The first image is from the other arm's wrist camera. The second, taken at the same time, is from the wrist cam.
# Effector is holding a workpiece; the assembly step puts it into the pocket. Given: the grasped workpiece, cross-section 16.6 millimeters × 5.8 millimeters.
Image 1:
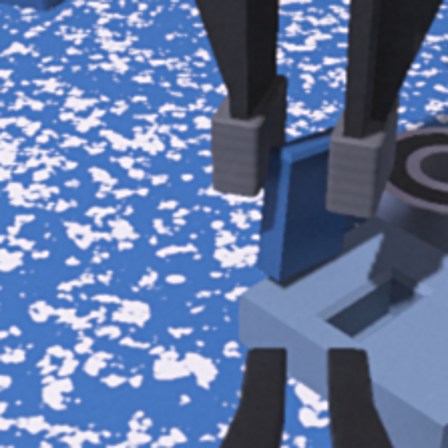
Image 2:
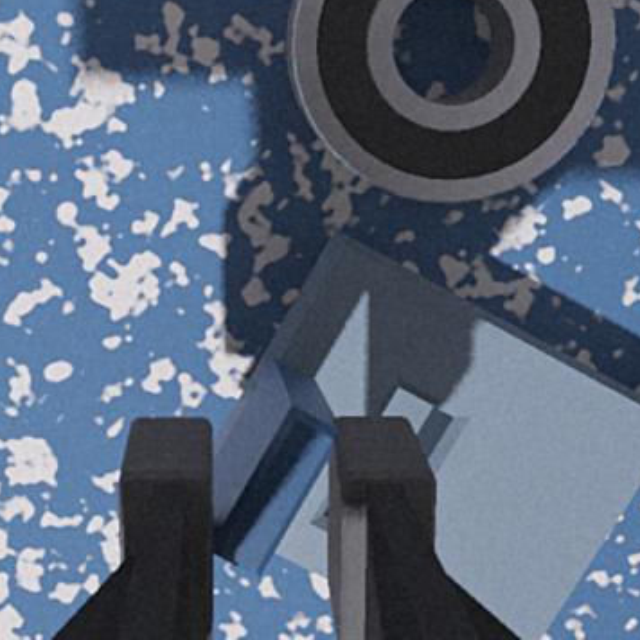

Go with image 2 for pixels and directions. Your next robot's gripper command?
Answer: Swing the workpiece's back end 3° to the left and 5° away from the viewer, pivoting on its leading end. Shift the workpiece 13.7 mm to the right and 9.5 mm away from the viewer. Then push it straight in.

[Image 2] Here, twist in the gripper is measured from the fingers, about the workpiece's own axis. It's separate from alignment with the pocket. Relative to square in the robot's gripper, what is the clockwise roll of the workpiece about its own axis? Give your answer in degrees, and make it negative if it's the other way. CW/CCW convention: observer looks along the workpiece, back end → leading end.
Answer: 30
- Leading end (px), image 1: x=299, y=263
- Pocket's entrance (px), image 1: x=376, y=302
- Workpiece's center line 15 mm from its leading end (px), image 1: x=307, y=191
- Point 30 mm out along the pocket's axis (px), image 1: x=391, y=156
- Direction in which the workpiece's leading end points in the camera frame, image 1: [-0.10, 0.88, 0.46]
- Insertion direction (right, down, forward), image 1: [-0.05, 0.84, 0.53]
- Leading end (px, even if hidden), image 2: x=259, y=426
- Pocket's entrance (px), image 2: x=389, y=470
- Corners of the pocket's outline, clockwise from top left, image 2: x=400, y=391, x=456, y=420, x=378, y=548, x=323, y=519
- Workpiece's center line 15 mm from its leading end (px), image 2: x=268, y=464
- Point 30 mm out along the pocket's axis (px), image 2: x=438, y=595
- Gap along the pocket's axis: 0.9 mm
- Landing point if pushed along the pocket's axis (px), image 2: x=258, y=424
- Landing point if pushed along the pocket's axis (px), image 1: x=299, y=267

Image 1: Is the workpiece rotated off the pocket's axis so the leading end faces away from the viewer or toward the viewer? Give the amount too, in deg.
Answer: 5° toward

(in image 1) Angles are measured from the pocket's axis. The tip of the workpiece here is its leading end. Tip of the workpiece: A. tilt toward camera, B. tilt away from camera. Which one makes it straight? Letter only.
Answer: B
